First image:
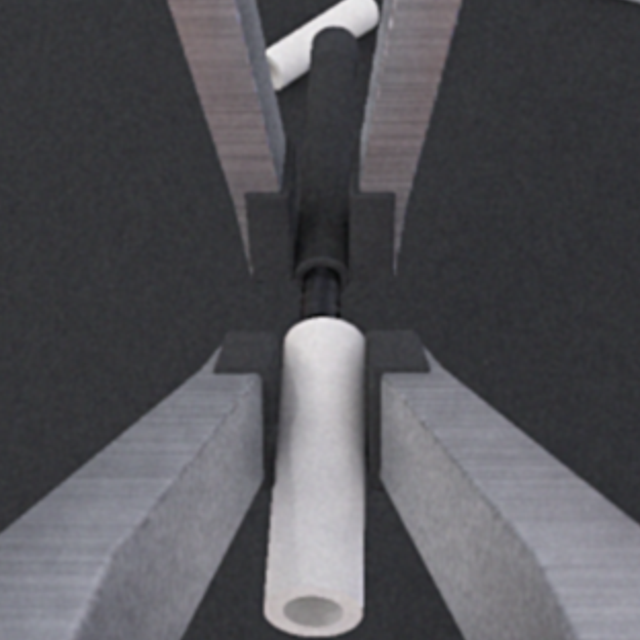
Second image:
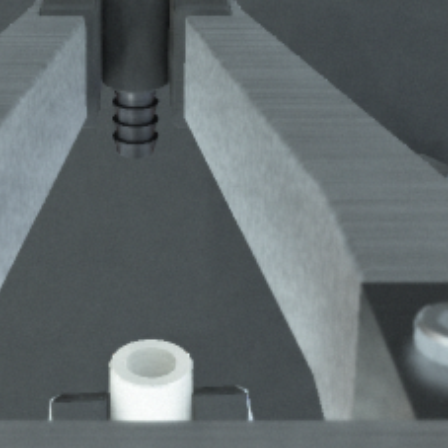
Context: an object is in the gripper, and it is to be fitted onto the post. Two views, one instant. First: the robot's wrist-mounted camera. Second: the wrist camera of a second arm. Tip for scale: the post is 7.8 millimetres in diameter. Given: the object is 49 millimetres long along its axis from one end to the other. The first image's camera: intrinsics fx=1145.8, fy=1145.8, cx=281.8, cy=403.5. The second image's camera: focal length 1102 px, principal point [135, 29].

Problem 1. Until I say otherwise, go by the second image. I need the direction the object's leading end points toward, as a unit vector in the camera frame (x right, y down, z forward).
[0.00, -0.95, -0.30]

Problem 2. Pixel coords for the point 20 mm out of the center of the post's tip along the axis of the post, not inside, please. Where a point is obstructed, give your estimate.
[135, 255]

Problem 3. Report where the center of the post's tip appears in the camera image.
[135, 151]

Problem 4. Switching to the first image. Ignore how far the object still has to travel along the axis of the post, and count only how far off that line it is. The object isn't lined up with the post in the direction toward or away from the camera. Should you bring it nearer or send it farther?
Farther

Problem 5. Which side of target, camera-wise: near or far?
Near.

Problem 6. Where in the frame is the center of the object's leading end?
[325, 345]

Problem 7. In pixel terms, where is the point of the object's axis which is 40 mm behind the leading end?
[315, 555]

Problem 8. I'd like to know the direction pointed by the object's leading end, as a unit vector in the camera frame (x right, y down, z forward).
[0.06, -0.76, 0.65]

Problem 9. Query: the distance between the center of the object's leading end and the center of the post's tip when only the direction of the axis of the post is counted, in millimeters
26.3 mm

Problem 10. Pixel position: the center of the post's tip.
[319, 324]

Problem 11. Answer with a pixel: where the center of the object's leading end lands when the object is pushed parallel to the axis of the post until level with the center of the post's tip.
[330, 236]

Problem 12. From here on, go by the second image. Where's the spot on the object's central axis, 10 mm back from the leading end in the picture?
[151, 415]

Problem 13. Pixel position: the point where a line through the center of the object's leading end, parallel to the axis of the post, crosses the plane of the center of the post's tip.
[151, 212]

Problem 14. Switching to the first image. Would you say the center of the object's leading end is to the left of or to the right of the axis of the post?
right

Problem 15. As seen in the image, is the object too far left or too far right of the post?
Too far right

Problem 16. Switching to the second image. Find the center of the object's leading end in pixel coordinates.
[151, 362]

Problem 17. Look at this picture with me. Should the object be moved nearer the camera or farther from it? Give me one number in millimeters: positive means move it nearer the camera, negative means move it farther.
-22.4 mm
